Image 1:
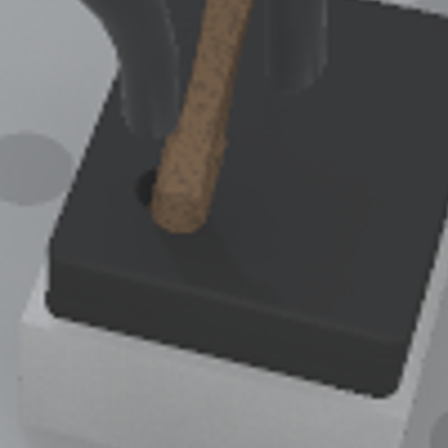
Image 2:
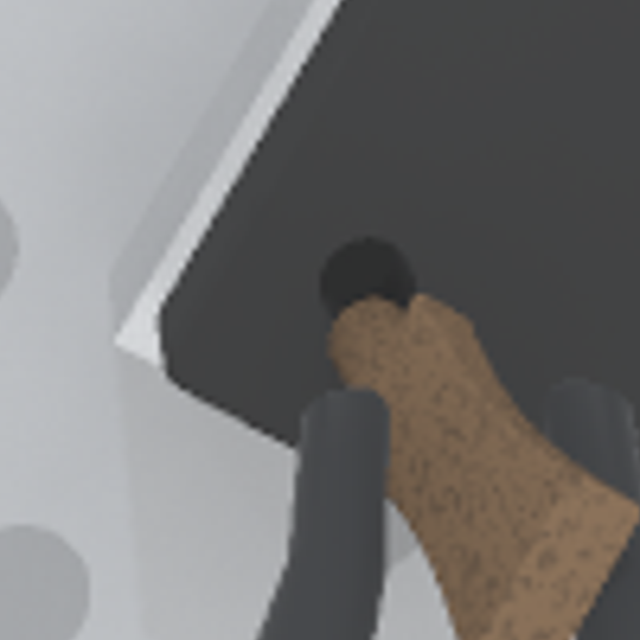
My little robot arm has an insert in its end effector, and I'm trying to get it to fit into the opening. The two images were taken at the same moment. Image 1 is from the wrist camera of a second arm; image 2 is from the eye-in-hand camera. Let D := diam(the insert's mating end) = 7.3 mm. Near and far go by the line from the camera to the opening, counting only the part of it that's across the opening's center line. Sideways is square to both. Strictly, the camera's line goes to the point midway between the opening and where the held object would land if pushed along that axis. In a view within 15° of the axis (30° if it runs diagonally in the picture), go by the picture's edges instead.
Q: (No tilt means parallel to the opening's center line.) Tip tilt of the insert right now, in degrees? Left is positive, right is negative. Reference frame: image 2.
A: +4°
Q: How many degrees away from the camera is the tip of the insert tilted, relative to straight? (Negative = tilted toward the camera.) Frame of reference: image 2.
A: -4°
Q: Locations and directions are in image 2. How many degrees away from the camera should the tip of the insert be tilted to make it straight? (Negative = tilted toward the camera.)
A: 4°
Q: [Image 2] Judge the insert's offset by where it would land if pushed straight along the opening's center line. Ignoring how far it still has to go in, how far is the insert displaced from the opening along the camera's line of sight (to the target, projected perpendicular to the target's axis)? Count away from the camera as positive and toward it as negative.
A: +4.0 mm
